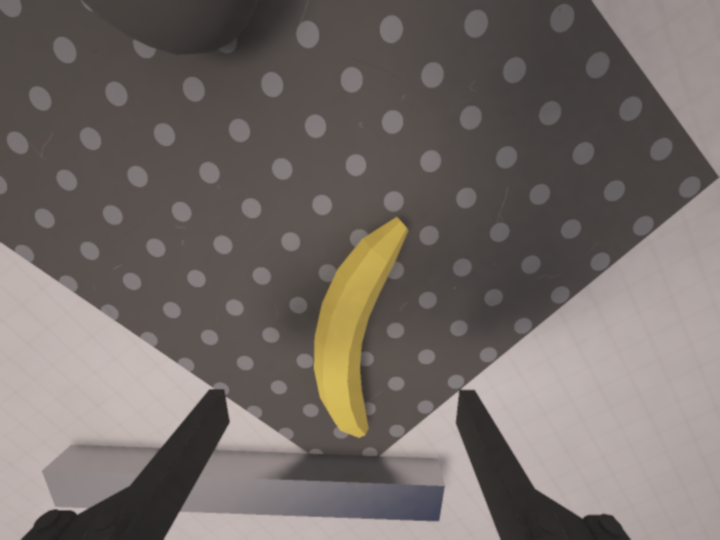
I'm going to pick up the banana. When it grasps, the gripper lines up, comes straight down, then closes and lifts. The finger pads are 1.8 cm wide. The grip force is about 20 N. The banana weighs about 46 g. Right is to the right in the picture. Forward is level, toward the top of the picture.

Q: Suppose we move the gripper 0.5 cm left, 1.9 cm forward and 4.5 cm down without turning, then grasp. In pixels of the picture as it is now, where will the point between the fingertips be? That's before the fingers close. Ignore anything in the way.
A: (338, 319)

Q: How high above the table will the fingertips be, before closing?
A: 0.7 cm

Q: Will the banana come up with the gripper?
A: Yes

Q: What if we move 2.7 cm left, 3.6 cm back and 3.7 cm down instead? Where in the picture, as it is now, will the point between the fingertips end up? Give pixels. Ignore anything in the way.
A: (301, 408)

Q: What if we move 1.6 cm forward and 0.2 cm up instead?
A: (340, 377)

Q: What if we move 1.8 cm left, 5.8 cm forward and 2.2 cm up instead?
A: (274, 302)
